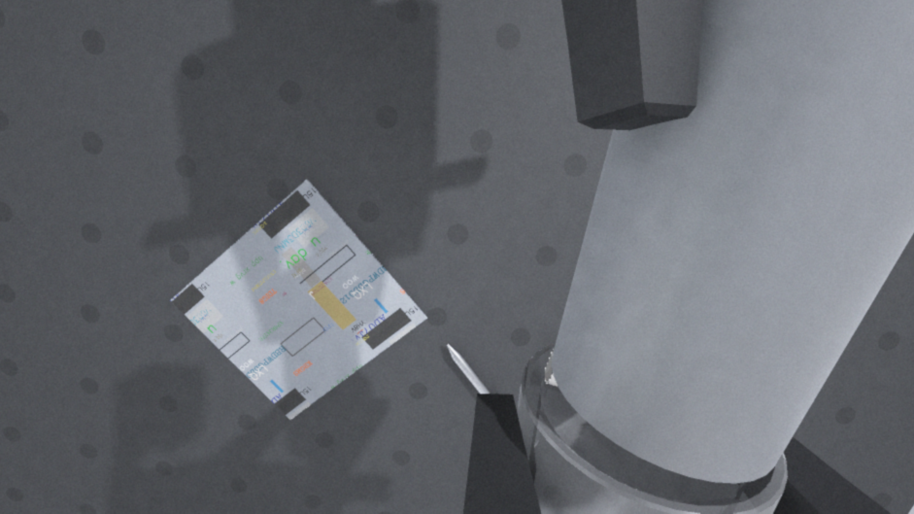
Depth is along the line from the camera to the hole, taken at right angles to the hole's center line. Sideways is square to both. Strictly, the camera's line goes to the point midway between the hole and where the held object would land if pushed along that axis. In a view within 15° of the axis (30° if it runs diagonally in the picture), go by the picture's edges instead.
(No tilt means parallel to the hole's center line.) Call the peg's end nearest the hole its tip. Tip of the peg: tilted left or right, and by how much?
Left by 4°
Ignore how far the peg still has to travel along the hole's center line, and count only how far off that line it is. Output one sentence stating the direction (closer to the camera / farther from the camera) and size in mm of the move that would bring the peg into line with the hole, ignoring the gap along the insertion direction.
Move it 2.0 mm farther from the camera.
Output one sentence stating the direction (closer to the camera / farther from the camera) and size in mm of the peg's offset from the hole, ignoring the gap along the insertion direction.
The peg is 2.0 mm closer to the camera.
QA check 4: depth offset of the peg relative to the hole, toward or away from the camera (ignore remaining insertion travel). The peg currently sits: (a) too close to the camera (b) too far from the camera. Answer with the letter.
a
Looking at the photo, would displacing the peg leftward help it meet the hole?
Yes
